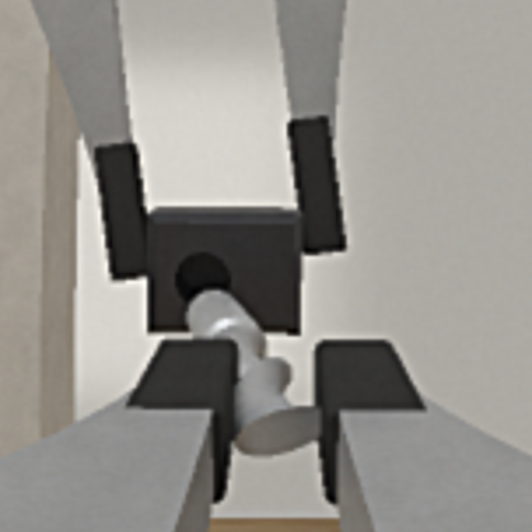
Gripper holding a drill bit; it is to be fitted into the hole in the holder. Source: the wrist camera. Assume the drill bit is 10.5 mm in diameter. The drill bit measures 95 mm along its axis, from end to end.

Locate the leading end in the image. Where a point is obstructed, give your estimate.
(214, 317)

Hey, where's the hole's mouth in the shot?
(202, 280)

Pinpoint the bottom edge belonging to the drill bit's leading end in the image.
(214, 338)

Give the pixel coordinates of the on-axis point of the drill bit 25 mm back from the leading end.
(225, 335)

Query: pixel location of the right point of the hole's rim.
(230, 280)

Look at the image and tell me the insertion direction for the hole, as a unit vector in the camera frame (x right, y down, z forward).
[-0.05, -0.08, 1.00]

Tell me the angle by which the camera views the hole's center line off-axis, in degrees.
8

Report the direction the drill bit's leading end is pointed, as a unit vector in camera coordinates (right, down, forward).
[-0.16, -0.04, 0.99]

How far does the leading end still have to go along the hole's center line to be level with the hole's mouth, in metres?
Hard to tell when looking along the axis: roughly 0.0140 to 0.0370 m. A look from the side would help.

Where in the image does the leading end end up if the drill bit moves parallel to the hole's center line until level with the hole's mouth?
(218, 296)

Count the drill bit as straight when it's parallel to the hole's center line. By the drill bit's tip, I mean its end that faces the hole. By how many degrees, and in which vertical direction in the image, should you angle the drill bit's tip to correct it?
2° up

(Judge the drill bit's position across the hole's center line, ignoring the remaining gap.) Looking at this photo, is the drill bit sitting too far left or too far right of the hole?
It's sitting too far right.

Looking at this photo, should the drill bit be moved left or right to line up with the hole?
It should be moved left.

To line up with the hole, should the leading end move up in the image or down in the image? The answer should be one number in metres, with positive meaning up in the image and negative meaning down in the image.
0.0036

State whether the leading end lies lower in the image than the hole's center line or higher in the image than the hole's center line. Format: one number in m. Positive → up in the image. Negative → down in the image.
-0.0036

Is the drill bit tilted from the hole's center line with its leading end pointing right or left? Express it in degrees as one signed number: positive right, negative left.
-7
